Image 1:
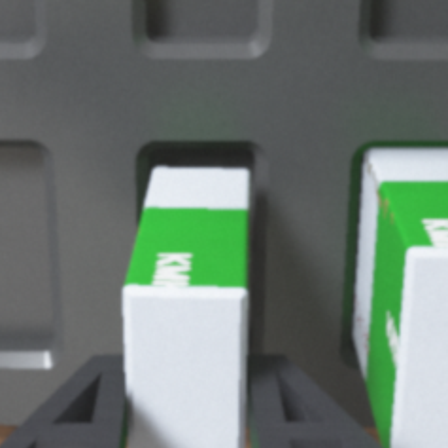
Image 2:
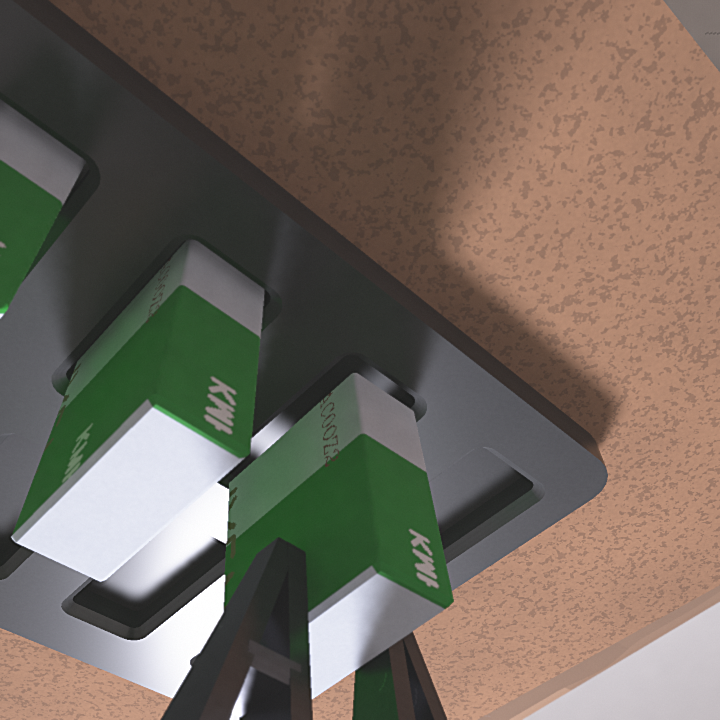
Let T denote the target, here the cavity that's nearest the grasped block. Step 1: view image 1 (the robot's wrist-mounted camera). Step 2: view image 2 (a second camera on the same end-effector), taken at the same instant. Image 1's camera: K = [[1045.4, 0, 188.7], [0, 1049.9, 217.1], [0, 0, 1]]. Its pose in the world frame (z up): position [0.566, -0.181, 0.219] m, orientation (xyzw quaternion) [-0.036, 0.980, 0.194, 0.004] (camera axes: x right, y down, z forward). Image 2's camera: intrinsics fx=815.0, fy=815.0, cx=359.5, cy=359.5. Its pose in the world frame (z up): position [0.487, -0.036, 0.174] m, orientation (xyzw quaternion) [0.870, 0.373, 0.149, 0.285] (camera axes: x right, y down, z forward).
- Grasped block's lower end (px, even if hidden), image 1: (201, 267)
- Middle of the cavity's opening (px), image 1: (201, 259)
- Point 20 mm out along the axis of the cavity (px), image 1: (200, 316)
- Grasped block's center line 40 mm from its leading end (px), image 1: (186, 406)
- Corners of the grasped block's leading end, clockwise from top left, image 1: (159, 171), (244, 172), (241, 357), (162, 355)
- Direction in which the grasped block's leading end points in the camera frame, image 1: [0.06, -0.40, 0.91]
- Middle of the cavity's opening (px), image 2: (316, 442)
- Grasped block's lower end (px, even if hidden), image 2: (319, 446)
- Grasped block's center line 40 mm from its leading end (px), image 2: (332, 636)
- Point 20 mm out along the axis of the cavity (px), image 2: (317, 524)
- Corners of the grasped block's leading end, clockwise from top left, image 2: (233, 480), (354, 373), (408, 410), (288, 510)
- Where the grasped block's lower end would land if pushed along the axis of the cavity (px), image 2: (319, 440)
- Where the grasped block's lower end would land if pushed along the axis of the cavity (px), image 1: (201, 263)

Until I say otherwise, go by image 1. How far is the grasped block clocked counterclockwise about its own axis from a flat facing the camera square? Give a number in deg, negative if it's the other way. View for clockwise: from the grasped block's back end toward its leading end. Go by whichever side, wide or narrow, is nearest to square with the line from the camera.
6

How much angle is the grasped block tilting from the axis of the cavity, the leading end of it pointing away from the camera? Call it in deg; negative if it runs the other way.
-1

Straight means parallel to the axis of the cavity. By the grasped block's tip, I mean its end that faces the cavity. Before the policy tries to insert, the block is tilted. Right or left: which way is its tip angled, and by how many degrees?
Right, 2 degrees

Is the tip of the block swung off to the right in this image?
Yes.

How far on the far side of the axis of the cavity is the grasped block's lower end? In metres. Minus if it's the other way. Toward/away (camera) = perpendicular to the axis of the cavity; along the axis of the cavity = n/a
0.0007

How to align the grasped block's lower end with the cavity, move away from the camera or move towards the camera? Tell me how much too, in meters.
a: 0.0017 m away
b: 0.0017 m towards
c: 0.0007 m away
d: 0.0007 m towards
d
